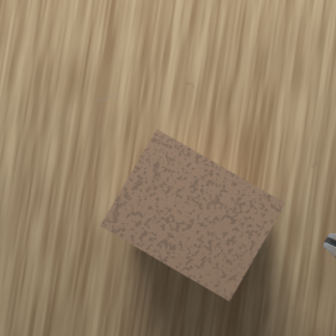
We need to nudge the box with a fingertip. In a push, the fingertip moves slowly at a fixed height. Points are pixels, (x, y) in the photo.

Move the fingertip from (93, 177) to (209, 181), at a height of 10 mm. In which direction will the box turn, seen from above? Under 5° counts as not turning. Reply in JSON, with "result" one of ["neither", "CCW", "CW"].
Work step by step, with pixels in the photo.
In the photo, it goes mostly right.
The center of mass is at (195, 209).
The push's line passes above the center of mass.
Pushing right, above the center of mass, turns it clockwise.
Answer: {"result": "CW"}
